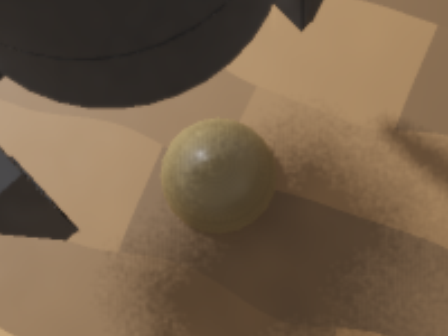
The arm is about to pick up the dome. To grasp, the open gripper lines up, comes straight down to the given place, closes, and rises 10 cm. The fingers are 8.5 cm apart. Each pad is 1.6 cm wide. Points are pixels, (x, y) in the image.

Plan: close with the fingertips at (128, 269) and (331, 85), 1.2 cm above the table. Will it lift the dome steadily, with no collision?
No.
